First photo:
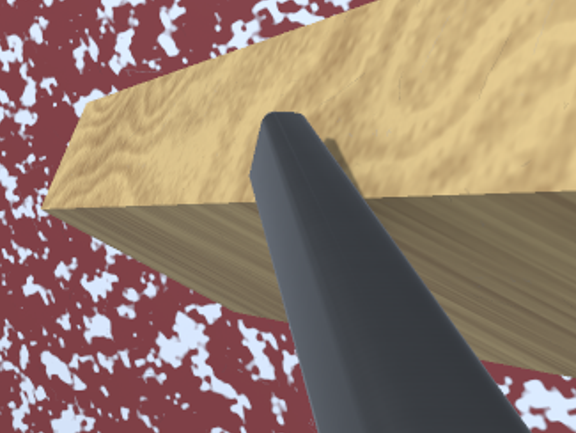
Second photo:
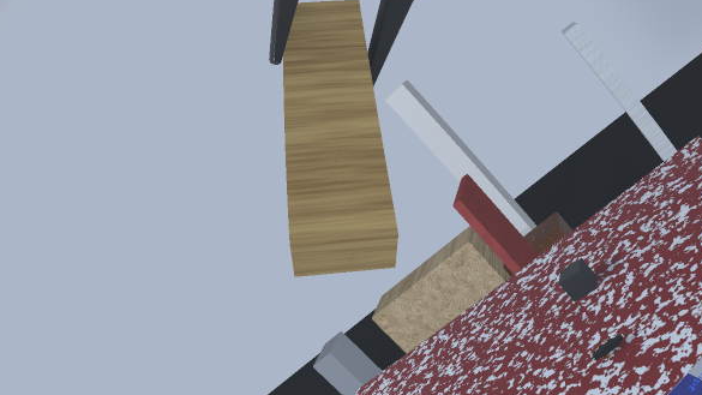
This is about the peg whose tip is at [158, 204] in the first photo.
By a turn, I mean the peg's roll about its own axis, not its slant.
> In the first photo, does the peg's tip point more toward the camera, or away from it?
Away

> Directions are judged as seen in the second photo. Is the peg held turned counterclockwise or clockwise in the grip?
Counterclockwise

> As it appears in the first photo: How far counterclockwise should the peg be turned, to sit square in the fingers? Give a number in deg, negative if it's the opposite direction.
+26.8
